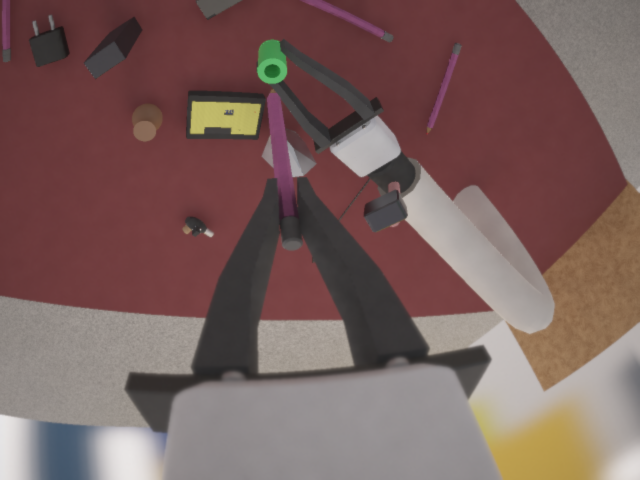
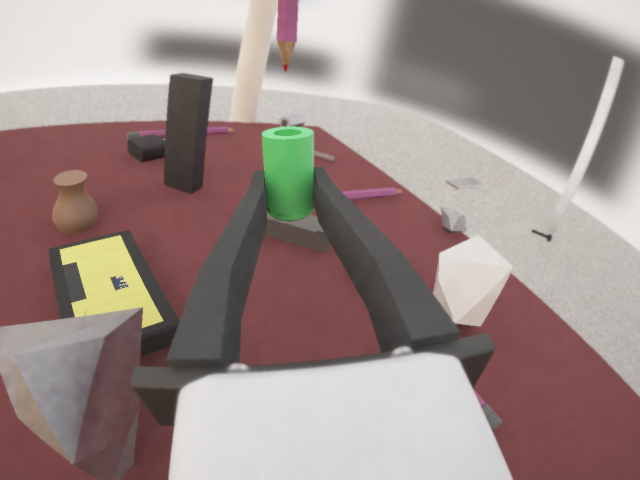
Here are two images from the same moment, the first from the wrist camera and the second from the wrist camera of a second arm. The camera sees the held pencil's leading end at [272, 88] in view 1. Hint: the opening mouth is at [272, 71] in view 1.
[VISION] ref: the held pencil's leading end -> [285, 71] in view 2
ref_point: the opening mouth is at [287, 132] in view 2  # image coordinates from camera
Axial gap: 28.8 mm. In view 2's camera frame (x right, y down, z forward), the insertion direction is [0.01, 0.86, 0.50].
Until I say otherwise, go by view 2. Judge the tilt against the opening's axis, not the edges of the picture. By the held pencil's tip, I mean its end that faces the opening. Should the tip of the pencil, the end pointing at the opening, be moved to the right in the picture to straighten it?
Yes

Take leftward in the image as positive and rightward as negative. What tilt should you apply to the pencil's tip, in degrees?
-3°

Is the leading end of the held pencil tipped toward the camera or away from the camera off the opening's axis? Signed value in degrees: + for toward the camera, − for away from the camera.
0
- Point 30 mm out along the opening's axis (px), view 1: [272, 89]
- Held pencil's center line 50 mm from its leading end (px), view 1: [276, 125]
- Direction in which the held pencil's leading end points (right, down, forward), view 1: [-0.14, -0.78, 0.61]
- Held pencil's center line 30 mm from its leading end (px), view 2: [288, 6]
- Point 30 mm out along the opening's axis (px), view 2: [285, 69]
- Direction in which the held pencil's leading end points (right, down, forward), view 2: [-0.05, 0.87, 0.50]
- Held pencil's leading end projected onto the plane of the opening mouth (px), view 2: [287, 132]
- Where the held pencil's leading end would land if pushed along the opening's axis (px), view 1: [272, 71]
